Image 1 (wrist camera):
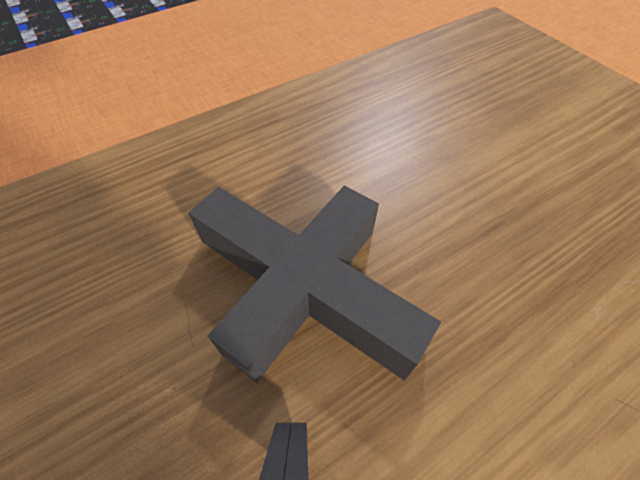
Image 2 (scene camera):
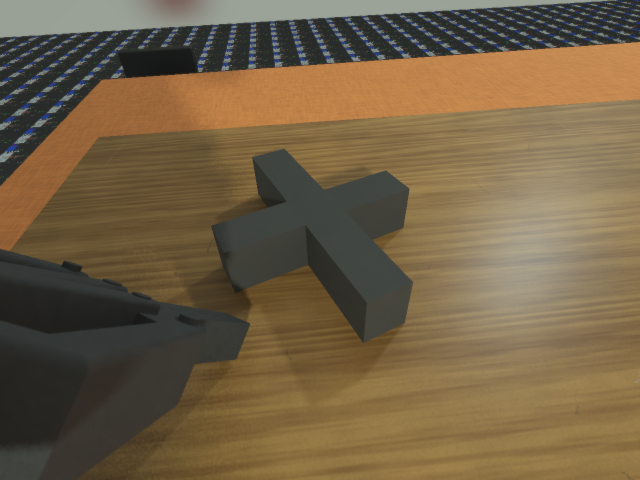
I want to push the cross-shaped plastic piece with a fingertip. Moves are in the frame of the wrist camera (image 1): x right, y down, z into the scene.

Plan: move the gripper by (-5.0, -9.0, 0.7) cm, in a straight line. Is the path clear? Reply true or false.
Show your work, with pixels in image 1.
Path of the gripper's tip: (291, 441) to (165, 203)
Height above the table: 0.6 cm to 4.9 cm
After 2.2 cm, a finger hits the cross-shaped plastic piece at (249, 370).
Answer: false
